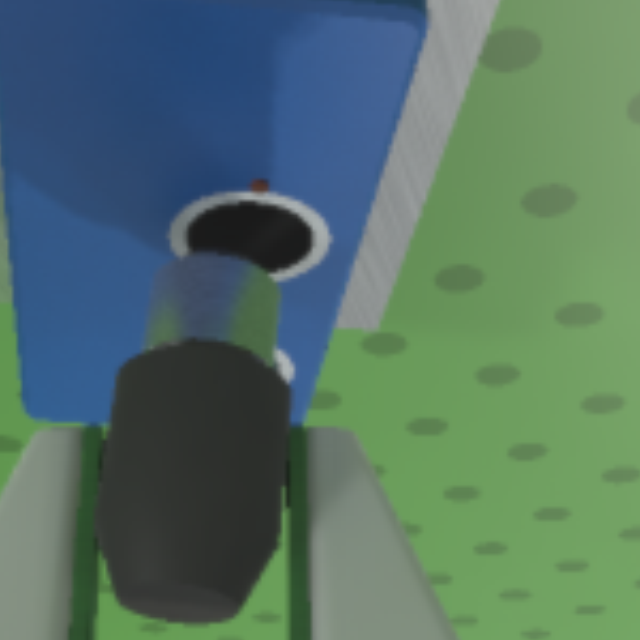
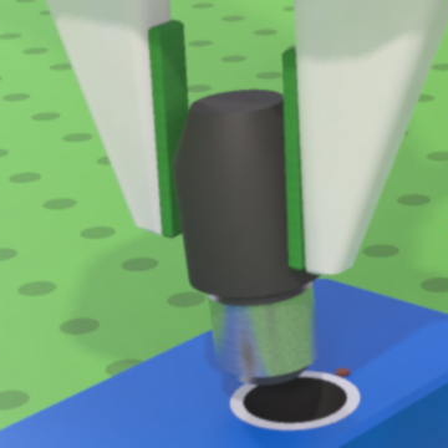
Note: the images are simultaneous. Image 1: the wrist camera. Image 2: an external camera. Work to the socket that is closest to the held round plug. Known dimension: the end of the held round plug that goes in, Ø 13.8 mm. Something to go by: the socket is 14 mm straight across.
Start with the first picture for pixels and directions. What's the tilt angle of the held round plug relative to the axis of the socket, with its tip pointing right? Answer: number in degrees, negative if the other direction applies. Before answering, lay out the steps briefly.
Tip at (218, 274)
30 mm back along its center line: (186, 537)
If it were straight, that would be at (207, 537)
The difference has a component of 21.0 px left
At about 10.45 px/mm, that's 21.0 / 10.45 = 2.0 mm
Its rear end leans asin(2.0 / 30) = 4° that way, so its tip points right
=> +4
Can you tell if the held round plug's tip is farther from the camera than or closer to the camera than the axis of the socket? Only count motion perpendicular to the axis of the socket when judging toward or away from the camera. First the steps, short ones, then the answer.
The first picture: tip at (218, 274), socket at (249, 239)
The second picture: tip at (270, 369), socket at (295, 399)
Let g be the gap along the axis, d the offset away from the first picture's camera, and s the offset to the right in the first picture
s ≈ -3.2 mm
In the first picture it looks 3.8 mm out along the axis: 0.82 g + 0.57 d + 0.01 s = 3.8
In the second picture it looks 4.1 mm out along the axis: 0.89 g - 0.35 d - 0.28 s = 4.1
Solving: g = 4.0 mm, d = 1.0 mm
=> farther
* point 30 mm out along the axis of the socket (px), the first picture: (242, 495)
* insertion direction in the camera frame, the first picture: [0.02, -0.86, 0.50]
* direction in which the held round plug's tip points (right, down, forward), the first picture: [0.09, -0.86, 0.49]
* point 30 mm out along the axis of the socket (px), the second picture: (283, 186)
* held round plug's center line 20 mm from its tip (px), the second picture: (252, 228)
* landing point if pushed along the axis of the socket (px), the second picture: (271, 396)
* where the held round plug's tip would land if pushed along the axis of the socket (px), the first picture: (219, 243)
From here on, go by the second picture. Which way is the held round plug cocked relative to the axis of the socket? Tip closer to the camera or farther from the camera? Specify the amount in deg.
2 degrees closer
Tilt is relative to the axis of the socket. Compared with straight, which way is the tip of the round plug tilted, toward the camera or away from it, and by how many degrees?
Toward the camera, 2°
